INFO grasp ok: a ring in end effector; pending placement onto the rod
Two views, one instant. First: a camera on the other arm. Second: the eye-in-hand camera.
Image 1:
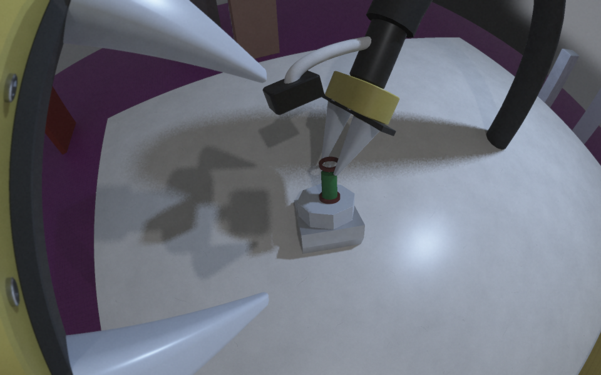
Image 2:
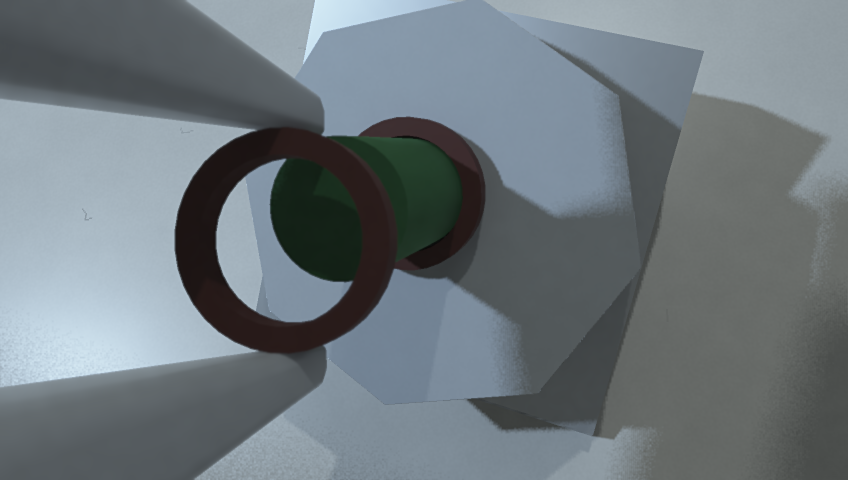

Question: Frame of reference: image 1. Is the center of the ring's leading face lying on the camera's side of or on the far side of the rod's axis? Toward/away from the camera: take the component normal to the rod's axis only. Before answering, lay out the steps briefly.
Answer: Image 1: leading end at [330, 165], rod at [328, 172]
Image 2: leading end at [292, 240], rod at [337, 209]
Let g be the gap along the axis, d the offset away from image 1's camera, and s the offset to the right in image 1
s ≈ 1.6 mm
In image 1 it looks 8.0 mm out along the axis: 0.89 g + 0.46 d = 8.0
In image 2 it looks 2.5 mm across the axis (down is positive): 0.78 d - 0.62 s = 2.5
Solving: g = 6.7 mm, d = 4.5 mm
Answer: Far side

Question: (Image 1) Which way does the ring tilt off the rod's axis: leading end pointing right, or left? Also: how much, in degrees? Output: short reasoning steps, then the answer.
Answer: Leading end at [330, 165]
10 mm back along its center line: [329, 158]
If it were straight, that would be at [329, 158]
The difference has a component of 0.2 px left
At about 0.83 px/mm, that's 0.2 / 0.83 = 0.2 mm
Its back end leans asin(0.2 / 10) = 1° that way, so its leading end points right
Answer: Right, 1 degree

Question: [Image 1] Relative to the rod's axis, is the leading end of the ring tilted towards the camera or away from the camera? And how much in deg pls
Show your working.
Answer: If it were straight, the ring would be seen about 64° from end-on
It's seen about 56° from end-on
Its back end leans 64 - 56 = 8° towards the camera, so its leading end points away from the camera
Answer: Away, 8 degrees

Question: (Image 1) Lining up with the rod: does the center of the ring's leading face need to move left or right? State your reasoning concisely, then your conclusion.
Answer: Leading end at [330, 165], rod at [328, 172]
Gap along the axis ≈ 6.7 mm
Pushed straight on, it lands at [330, 170]
Its miss has a component of 1.3 px right
Scale that way ≈ 0.82 px/mm
Offset = 1.3 / 0.82 = 1.6 mm
Answer: Left
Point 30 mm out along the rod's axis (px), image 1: [328, 149]
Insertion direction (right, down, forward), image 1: [0.08, 0.86, 0.50]
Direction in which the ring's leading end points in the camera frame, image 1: [0.11, 0.78, 0.62]
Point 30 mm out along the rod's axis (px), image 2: [219, 236]
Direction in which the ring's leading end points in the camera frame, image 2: [0.17, 0.00, 0.98]
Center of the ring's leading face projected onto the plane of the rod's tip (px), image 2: [313, 234]
